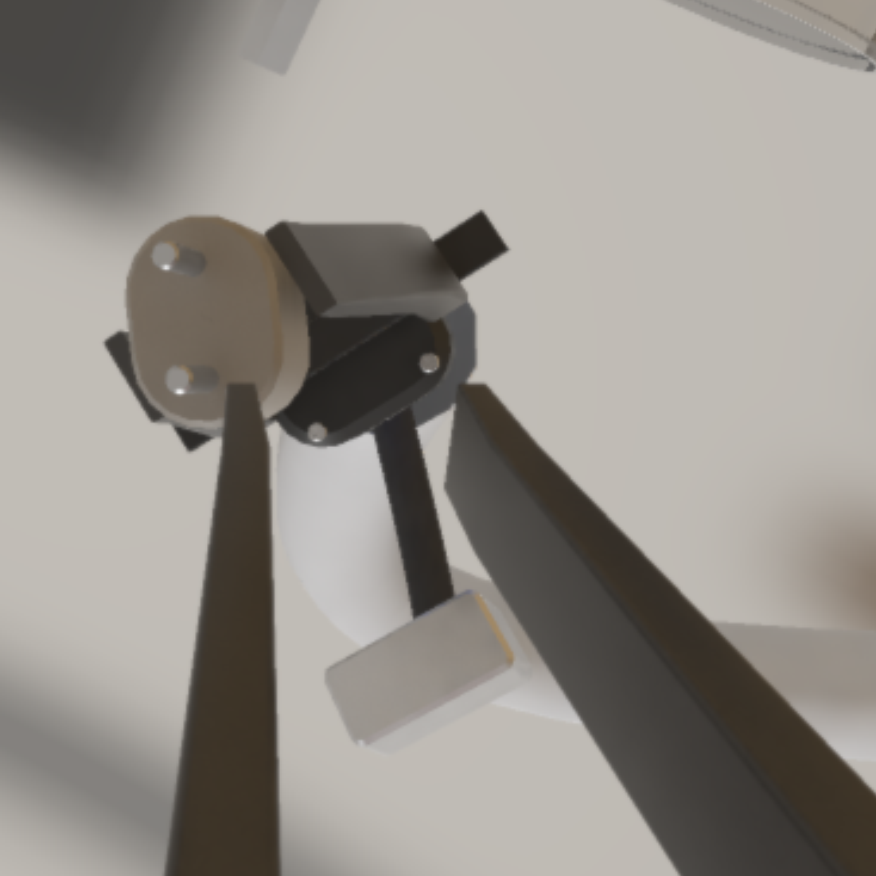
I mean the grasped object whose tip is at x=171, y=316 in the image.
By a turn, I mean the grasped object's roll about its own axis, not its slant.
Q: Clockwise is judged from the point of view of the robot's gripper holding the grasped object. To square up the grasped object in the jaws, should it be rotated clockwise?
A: Yes

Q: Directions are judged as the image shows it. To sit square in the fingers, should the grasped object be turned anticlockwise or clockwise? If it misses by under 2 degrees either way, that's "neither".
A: Anticlockwise

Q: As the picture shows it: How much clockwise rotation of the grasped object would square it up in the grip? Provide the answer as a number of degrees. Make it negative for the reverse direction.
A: -26

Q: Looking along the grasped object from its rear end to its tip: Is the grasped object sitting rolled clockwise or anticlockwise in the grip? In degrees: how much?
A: Anticlockwise, 26 degrees
